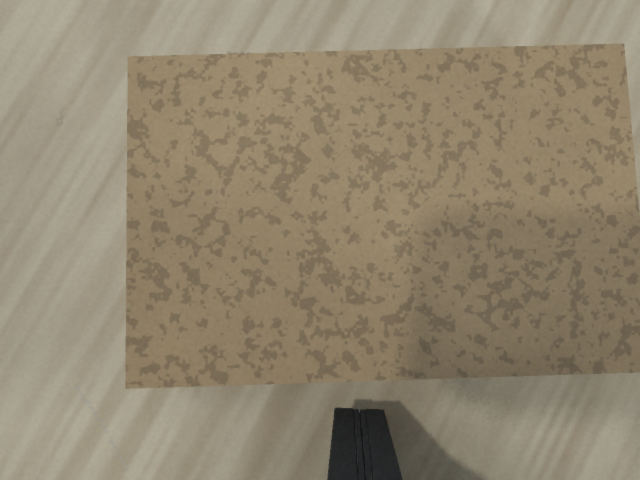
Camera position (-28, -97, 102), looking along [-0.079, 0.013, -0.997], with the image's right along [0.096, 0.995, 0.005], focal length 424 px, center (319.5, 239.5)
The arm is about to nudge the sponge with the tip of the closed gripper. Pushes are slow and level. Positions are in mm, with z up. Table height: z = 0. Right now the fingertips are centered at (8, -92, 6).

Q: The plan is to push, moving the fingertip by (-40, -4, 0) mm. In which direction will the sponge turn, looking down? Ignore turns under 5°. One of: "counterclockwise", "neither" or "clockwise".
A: clockwise
